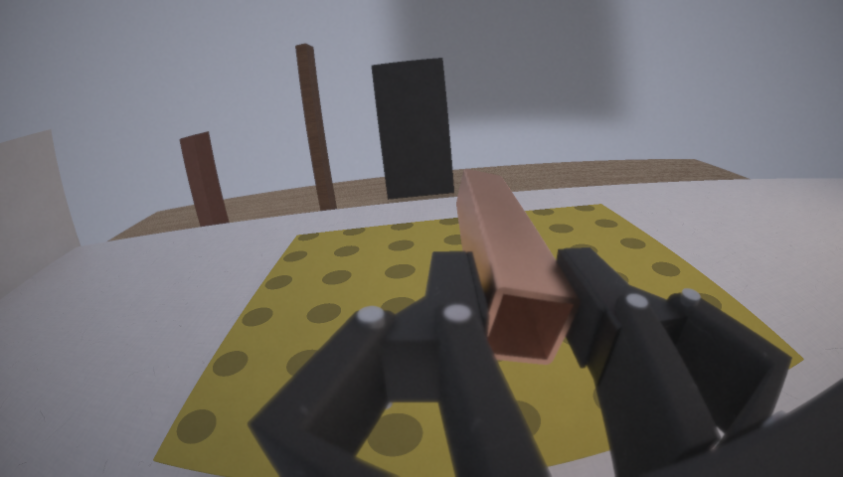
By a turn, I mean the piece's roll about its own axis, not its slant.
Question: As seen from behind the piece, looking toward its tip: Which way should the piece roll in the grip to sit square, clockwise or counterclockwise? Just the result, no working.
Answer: Counterclockwise

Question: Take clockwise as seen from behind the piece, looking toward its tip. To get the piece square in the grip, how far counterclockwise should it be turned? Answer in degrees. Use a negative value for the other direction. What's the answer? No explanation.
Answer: 11
